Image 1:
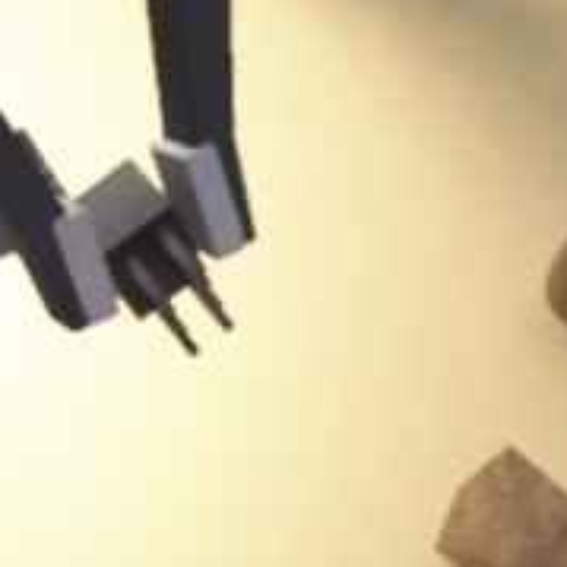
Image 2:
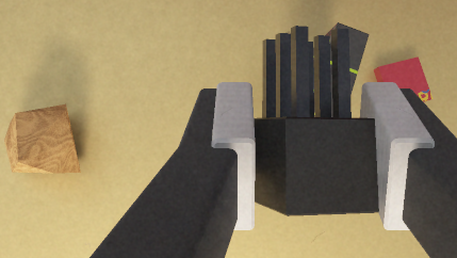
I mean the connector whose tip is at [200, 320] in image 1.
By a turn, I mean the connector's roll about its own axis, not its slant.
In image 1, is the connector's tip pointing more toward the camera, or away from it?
Toward
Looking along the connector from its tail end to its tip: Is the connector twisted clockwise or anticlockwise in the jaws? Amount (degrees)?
Clockwise, 16 deg
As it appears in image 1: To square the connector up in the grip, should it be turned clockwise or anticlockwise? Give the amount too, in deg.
Clockwise, 16 deg
